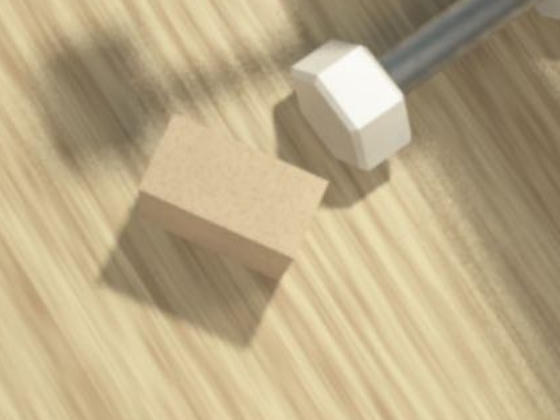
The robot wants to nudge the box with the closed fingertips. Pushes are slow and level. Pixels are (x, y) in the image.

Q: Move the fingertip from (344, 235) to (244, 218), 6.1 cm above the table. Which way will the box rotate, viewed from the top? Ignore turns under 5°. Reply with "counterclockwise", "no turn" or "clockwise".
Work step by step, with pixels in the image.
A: In the image, it goes mostly left.
The center of mass is at (229, 200). Projected to the push's height, it's at (233, 187).
The push's line passes below the center of mass.
Pushing left, below the center of mass, turns it clockwise.
Answer: clockwise
